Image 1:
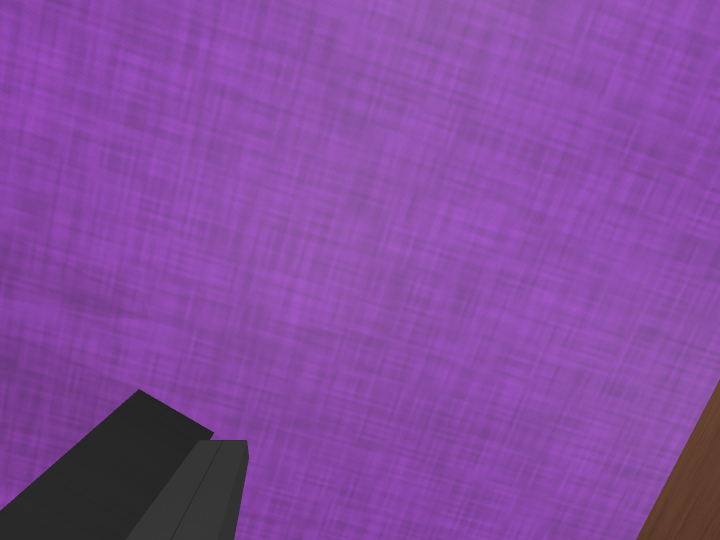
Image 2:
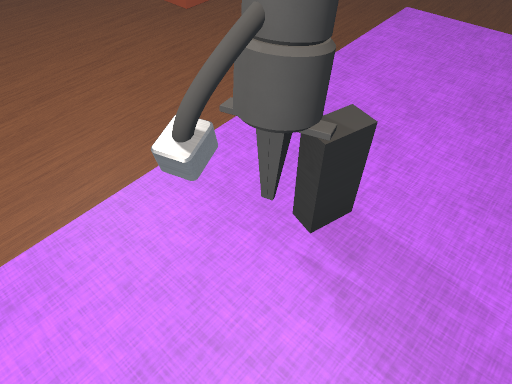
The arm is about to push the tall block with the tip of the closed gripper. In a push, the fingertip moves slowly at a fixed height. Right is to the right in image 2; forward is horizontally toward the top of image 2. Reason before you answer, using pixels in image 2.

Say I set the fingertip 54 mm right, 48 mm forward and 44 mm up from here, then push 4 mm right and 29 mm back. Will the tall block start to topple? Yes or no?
Center of mass: (329, 173)
Path: (324, 129) to (332, 150)
The push is 84 mm up, and the edge of the base is 18 mm past the center of mass.
Tipping takes table friction over about 0.2, and most tables have more.
Answer: Yes
